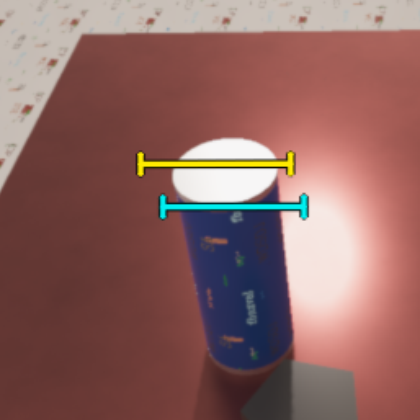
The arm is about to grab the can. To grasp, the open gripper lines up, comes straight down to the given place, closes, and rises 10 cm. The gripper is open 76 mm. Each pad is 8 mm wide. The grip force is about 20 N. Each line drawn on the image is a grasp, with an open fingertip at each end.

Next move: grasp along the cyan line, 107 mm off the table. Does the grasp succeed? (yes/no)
yes
